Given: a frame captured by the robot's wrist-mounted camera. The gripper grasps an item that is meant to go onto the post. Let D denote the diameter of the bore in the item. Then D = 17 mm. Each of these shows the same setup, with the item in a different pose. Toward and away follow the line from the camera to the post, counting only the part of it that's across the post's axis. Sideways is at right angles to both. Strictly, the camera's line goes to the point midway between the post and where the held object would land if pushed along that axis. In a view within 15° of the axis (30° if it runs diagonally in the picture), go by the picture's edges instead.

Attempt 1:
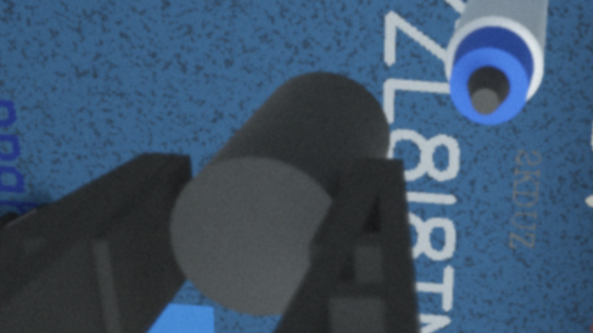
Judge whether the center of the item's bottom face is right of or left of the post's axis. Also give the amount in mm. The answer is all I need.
21.2 mm left
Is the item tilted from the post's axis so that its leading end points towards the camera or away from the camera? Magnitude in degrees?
3° away
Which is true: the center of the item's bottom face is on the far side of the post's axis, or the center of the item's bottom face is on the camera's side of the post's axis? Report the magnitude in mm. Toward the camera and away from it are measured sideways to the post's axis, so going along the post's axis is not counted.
13.1 mm to the far side

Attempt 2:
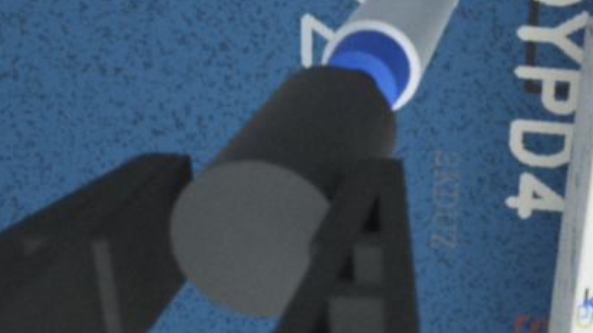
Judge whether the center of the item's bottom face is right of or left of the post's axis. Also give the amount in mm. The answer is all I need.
0.0 mm
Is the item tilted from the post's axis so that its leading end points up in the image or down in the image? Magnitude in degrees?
0°
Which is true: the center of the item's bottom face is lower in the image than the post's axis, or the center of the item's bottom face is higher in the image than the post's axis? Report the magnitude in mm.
0.0 mm

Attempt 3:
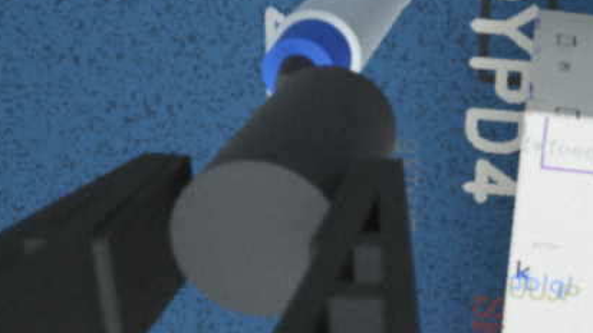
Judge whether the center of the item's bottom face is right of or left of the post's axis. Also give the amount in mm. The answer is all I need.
14.1 mm right
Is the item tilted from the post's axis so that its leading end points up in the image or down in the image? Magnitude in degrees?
0°
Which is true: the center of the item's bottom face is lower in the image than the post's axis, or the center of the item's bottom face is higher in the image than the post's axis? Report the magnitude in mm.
1.3 mm higher

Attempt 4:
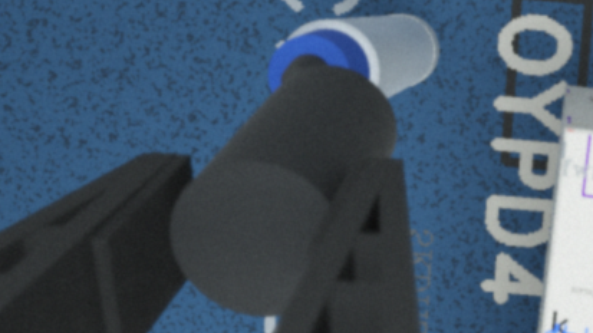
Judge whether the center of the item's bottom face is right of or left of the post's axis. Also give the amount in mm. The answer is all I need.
6.2 mm right
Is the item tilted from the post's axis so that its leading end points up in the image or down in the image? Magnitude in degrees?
12° up
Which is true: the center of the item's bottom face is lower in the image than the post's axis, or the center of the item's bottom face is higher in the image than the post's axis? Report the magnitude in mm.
7.3 mm lower

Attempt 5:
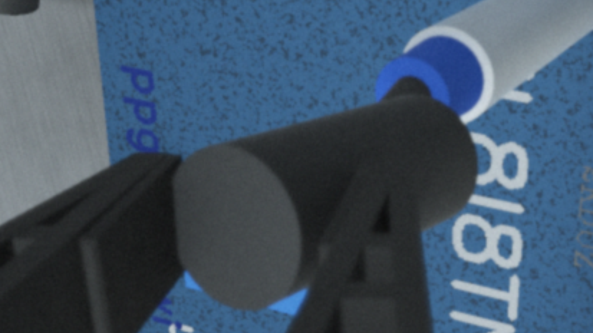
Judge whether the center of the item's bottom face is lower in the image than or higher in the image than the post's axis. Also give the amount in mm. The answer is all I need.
9.2 mm lower
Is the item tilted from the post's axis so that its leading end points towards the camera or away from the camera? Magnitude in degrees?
1° towards
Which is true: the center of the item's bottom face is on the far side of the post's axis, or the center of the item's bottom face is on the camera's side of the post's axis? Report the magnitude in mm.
3.8 mm to the camera's side
